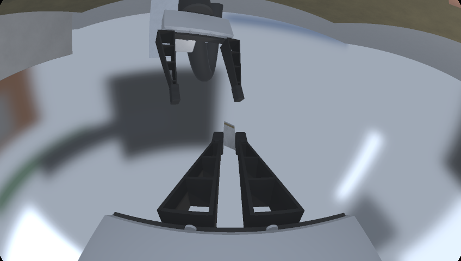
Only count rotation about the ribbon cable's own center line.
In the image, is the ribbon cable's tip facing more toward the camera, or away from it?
Away

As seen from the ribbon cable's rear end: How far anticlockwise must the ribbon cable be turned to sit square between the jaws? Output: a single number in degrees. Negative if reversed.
+26

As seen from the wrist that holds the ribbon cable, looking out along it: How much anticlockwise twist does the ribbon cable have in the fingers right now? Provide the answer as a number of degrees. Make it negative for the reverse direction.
-26

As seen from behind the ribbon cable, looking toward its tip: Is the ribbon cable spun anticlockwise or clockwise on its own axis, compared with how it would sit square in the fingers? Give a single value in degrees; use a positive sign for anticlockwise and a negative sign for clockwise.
-26

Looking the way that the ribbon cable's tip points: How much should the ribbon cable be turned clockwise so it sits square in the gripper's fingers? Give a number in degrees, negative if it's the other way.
-26
